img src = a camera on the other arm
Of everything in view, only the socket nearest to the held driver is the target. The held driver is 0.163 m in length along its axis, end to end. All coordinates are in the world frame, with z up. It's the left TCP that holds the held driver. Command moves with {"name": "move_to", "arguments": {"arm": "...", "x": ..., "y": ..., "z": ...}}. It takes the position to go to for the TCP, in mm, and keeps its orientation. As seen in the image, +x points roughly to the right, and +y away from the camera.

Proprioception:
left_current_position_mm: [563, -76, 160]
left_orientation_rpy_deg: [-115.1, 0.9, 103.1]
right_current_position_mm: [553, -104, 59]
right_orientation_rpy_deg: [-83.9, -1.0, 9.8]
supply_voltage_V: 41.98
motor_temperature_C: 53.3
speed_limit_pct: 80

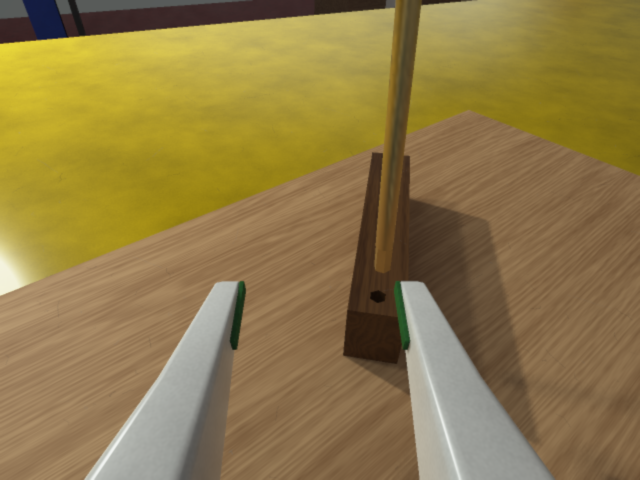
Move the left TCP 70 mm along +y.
{"name": "move_to", "arguments": {"arm": "left", "x": 563, "y": -6, "z": 160}}
